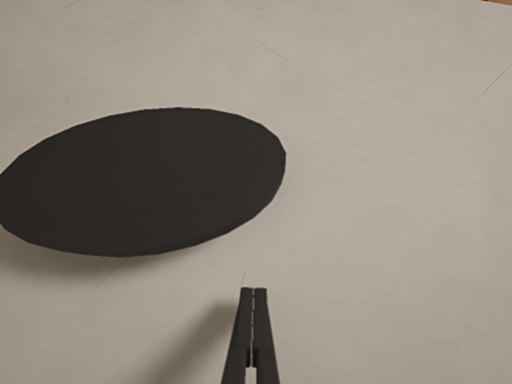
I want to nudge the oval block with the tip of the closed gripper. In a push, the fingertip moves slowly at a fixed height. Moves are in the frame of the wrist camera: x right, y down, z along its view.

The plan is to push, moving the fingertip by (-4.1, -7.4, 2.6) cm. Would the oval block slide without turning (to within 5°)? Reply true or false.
false

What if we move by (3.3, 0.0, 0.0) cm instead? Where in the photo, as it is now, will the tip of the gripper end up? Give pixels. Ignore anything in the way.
(320, 295)

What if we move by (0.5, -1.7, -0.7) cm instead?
(265, 265)
